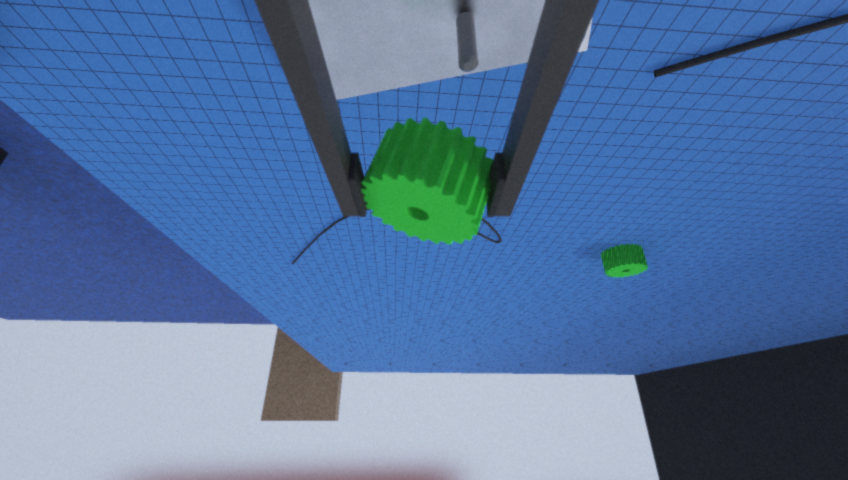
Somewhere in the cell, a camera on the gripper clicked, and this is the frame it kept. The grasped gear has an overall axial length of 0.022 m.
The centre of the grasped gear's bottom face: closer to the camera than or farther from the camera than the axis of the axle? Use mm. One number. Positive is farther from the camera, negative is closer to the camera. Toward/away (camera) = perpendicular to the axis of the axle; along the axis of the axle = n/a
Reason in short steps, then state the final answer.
Leading end at (437, 161), axle at (468, 66)
Gap along the axis ≈ 41.0 mm
Pushed straight on, it lands at (436, 79)
Its miss has a component of 10.4 px farther from the camera
Scale that way ≈ 2.12 px/mm
Offset = 10.4 / 2.12 = 4.9 mm
=> 4.9

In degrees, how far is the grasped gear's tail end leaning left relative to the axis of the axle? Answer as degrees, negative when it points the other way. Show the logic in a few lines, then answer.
Leading end at (437, 161)
20 mm back along its center line: (419, 208)
If it were straight, that would be at (438, 210)
The difference has a component of 18.9 px left
At about 3.02 px/mm, that's 18.9 / 3.02 = 6.3 mm
Its tail end leans asin(6.3 / 20) = 18° that way, so its leading end points right
=> 18

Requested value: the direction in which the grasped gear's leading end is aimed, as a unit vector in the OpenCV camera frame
[0.31, -0.86, 0.41]

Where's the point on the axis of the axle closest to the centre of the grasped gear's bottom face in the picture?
(474, 149)
